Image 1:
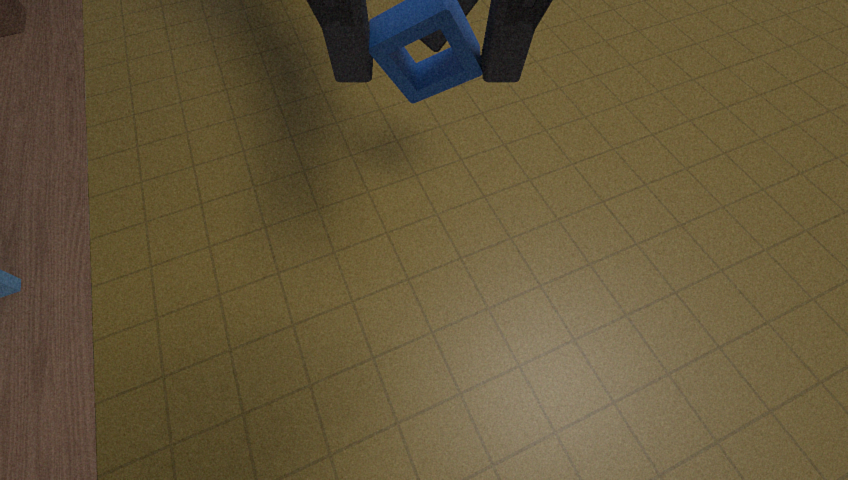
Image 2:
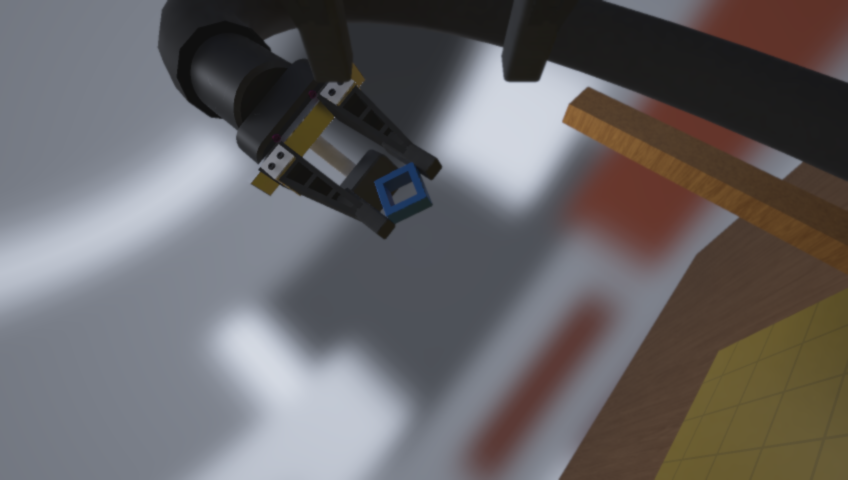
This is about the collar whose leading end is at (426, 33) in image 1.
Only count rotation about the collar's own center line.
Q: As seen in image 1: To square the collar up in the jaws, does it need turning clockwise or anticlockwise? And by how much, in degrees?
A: clockwise, 29°
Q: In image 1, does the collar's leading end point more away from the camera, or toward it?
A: away
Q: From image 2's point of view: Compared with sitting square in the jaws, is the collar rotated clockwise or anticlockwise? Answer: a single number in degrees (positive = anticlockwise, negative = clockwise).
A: -29
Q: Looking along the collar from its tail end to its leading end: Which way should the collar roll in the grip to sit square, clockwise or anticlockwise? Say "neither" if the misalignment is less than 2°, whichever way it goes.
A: clockwise
